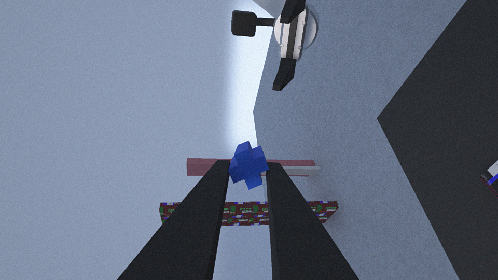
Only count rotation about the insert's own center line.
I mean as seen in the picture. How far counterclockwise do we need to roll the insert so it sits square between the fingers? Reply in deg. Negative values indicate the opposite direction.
-25

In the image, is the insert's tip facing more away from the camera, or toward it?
Away
